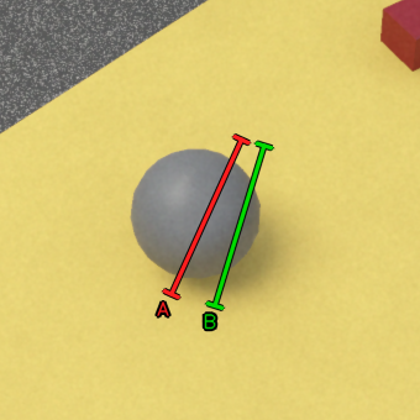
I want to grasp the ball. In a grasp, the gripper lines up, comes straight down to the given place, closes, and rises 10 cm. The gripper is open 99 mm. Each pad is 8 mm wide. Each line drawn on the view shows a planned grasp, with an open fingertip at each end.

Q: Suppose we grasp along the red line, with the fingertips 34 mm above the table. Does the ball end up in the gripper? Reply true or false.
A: true
